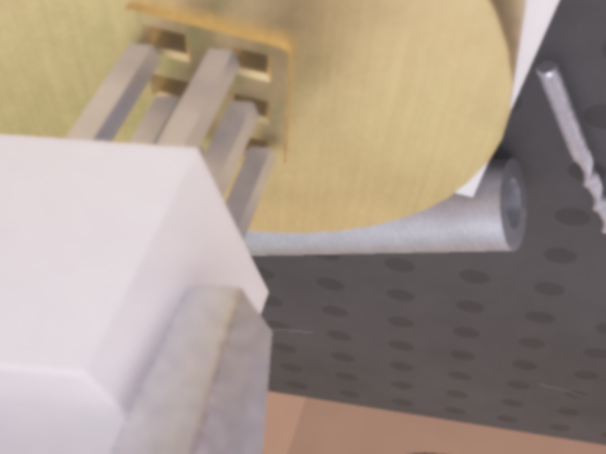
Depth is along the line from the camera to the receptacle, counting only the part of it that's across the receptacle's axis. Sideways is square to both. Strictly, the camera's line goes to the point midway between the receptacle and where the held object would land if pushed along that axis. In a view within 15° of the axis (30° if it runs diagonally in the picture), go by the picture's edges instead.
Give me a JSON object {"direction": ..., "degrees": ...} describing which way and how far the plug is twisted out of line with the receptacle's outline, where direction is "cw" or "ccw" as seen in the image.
{"direction": "ccw", "degrees": 15}
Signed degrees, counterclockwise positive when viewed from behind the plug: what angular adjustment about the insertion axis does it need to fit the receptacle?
-15
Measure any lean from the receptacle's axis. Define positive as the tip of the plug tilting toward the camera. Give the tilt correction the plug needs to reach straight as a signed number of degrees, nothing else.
3
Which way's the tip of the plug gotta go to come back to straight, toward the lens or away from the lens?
Toward
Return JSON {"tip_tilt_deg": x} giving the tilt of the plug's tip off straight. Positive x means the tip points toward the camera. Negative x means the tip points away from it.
{"tip_tilt_deg": -3}
